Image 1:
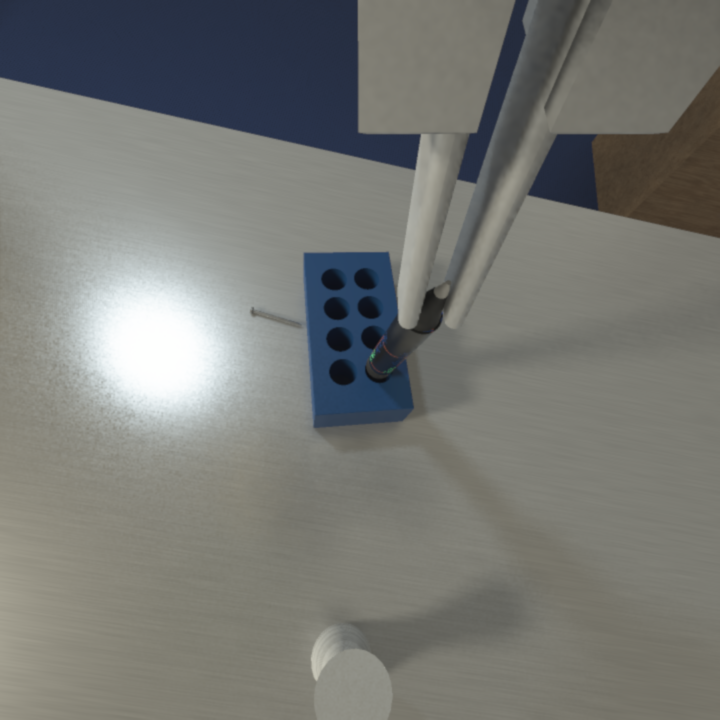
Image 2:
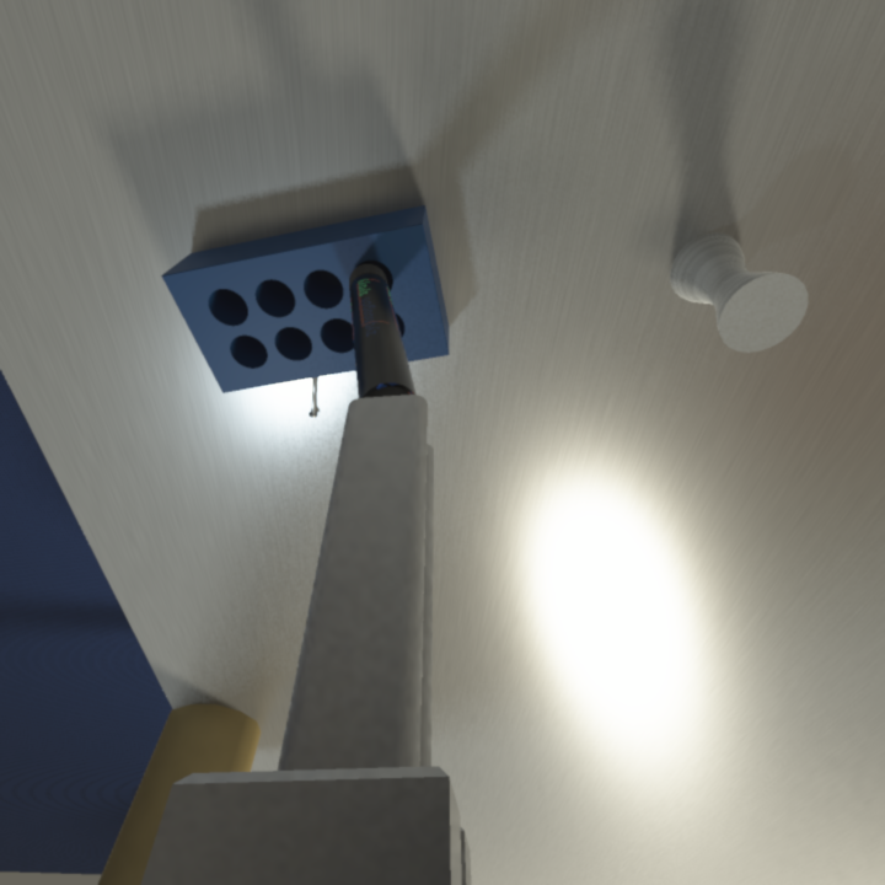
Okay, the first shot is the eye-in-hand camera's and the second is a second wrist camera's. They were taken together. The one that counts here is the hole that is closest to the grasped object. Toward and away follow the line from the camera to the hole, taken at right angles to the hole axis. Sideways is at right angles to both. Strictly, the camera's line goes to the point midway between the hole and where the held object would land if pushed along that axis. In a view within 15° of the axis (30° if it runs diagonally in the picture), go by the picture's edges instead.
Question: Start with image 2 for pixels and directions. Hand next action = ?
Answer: Tilt the grasped object's back end 9 deg left and 5 deg to the far side, pivoting on its leading end. Shift the grasped object 1 mm right and 1 mm to the near side. Then guide it straight in.
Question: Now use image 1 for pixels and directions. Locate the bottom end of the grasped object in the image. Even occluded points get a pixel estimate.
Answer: (378, 366)
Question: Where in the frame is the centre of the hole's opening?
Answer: (378, 370)
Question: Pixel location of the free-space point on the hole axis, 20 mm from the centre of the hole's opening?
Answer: (386, 353)
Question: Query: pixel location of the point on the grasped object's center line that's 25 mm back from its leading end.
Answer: (388, 354)
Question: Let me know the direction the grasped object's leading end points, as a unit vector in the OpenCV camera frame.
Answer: [-0.12, 0.21, 0.97]
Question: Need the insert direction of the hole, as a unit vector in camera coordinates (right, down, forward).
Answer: [-0.13, 0.38, 0.92]
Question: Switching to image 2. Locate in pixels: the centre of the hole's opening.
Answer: (372, 280)
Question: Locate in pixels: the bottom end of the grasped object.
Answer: (367, 282)
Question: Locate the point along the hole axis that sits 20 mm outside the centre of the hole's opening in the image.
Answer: (365, 302)
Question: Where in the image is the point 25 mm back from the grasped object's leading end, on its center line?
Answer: (372, 310)
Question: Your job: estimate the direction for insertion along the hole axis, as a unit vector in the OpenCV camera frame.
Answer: [0.01, -0.60, 0.80]
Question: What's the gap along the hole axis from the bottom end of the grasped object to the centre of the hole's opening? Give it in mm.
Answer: 1 mm
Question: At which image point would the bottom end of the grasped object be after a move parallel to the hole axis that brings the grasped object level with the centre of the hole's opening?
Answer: (368, 281)
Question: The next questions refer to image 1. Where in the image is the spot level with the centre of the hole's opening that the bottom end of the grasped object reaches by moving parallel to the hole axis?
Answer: (378, 366)
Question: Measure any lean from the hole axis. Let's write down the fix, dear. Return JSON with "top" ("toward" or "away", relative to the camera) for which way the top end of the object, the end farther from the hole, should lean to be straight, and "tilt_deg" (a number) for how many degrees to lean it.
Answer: {"top": "away", "tilt_deg": 10}
